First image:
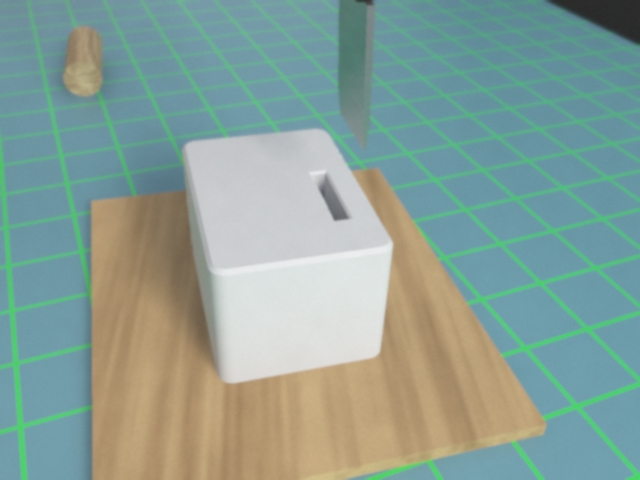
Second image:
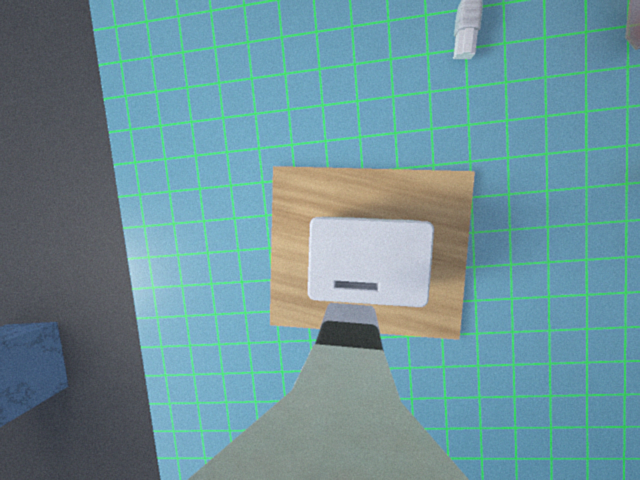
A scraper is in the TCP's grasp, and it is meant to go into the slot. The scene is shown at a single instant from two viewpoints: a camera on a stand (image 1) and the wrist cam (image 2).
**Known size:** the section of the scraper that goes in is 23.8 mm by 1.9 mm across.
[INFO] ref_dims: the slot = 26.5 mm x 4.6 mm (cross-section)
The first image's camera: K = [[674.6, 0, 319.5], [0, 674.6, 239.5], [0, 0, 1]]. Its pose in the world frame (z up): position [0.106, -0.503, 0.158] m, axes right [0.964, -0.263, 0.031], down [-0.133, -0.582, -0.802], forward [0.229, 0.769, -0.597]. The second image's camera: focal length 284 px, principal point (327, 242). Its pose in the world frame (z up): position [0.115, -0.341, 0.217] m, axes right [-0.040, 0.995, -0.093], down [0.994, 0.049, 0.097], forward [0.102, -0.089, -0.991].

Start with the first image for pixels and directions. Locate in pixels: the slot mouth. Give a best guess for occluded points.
(329, 194)
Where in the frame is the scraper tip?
(352, 130)
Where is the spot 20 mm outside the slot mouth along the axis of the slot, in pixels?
(332, 135)
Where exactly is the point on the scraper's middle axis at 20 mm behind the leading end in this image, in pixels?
(354, 62)
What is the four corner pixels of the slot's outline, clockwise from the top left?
(311, 173), (325, 171), (349, 217), (334, 219)
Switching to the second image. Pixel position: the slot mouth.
(356, 285)
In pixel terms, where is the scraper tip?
(351, 305)
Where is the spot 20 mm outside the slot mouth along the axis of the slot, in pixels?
(356, 294)
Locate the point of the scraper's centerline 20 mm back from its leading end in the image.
(350, 316)
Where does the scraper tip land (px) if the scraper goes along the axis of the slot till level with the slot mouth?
(351, 293)
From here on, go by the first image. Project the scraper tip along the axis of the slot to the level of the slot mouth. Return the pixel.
(348, 197)
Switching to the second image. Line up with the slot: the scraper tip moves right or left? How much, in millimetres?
2.9 mm right
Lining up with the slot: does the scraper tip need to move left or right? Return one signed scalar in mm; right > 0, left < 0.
2.9
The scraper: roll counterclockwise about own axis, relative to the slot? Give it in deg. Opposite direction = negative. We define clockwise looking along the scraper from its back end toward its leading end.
0
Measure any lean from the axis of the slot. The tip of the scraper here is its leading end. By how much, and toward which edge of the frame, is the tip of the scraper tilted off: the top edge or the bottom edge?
2° toward the bottom edge
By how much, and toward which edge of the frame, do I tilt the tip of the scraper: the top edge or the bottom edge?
2° toward the top edge
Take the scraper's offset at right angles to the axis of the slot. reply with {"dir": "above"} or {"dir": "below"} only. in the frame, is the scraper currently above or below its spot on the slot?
{"dir": "below"}
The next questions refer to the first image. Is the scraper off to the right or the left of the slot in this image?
The right
